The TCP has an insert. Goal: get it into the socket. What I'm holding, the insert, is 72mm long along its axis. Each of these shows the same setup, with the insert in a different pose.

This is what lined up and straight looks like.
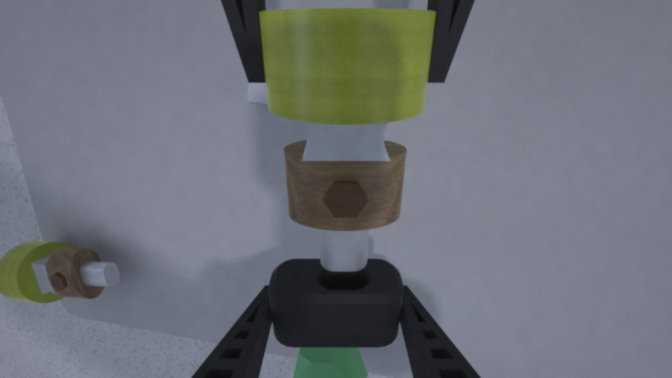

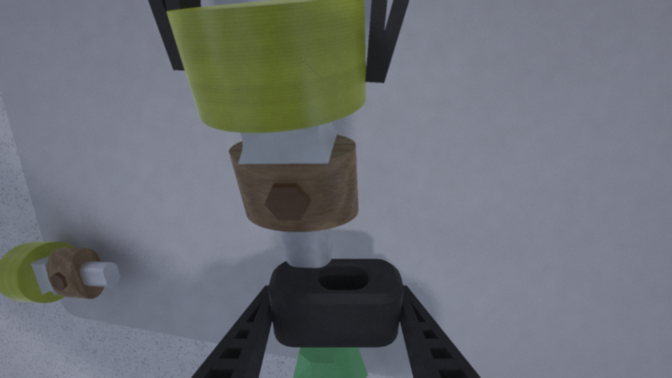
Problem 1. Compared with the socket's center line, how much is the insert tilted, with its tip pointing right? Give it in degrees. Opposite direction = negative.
4.3

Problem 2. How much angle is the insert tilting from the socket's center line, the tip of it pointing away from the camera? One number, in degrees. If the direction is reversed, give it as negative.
5.6

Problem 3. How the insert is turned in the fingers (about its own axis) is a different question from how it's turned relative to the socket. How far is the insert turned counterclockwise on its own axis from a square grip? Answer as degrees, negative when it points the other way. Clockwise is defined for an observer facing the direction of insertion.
0.5
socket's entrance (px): (343, 275)

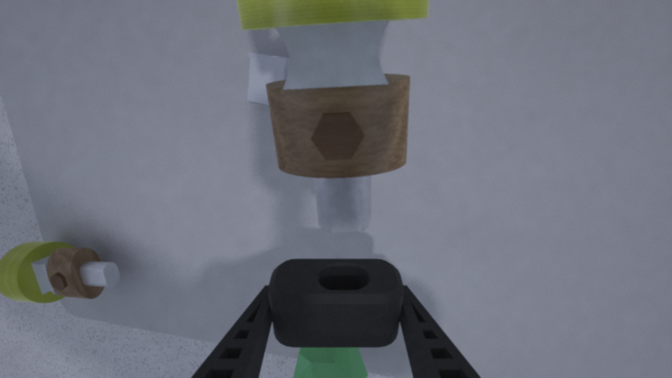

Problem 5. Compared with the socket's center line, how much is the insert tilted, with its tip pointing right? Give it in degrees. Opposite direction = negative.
3.3

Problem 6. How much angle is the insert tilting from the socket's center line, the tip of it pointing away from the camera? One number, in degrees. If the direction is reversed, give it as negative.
0.3
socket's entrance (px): (343, 275)

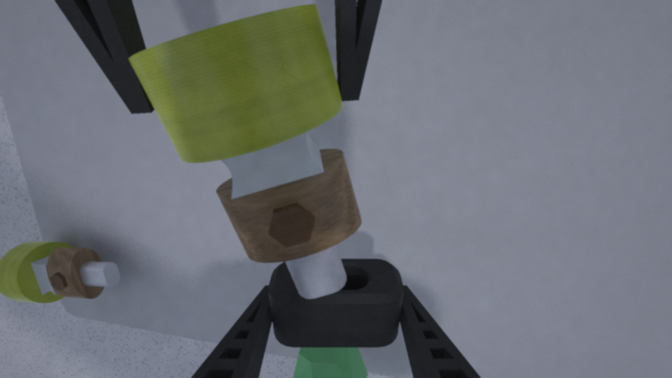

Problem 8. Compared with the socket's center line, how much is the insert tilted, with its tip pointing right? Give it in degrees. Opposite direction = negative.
15.1

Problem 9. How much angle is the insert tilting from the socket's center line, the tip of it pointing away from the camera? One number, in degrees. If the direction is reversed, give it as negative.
-0.3

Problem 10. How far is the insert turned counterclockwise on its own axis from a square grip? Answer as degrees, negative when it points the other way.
0.0
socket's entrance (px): (343, 275)

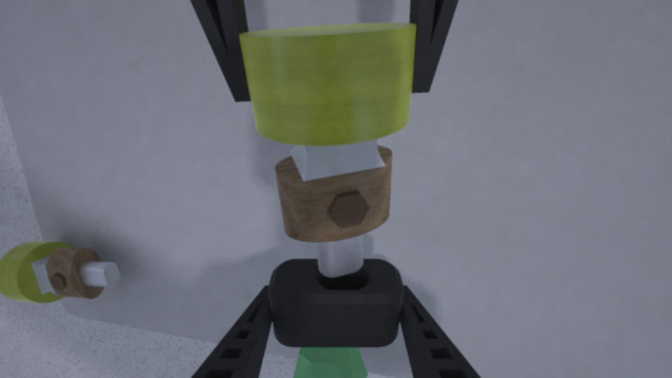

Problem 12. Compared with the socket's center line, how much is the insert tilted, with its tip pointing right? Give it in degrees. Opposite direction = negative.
2.7

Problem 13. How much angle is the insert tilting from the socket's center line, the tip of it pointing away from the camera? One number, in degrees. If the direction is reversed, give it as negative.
3.2

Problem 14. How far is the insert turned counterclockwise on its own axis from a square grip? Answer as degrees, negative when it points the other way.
17.0
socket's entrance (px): (343, 275)

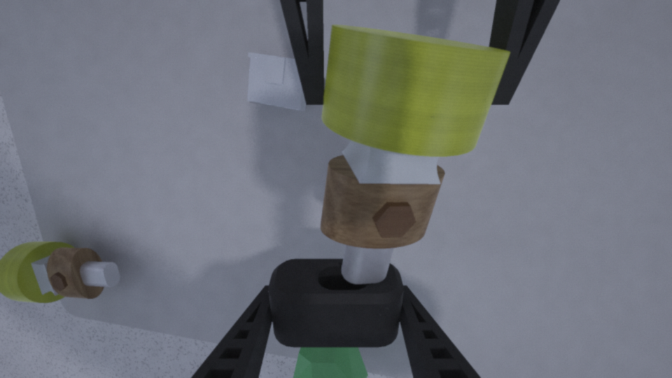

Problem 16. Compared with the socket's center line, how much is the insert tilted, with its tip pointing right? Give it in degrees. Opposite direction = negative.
-7.6

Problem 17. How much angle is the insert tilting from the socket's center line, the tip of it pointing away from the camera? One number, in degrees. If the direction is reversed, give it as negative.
1.9

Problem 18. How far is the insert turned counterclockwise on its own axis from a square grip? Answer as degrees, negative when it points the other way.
12.5
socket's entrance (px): (343, 275)
